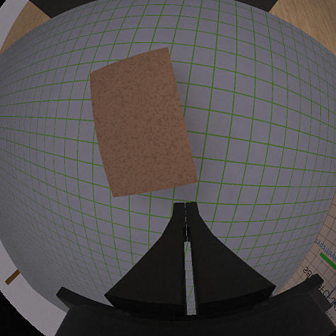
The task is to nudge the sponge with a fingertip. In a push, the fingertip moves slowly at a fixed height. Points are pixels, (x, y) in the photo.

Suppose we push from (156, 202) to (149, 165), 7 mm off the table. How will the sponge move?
It slides along with almost no turn.
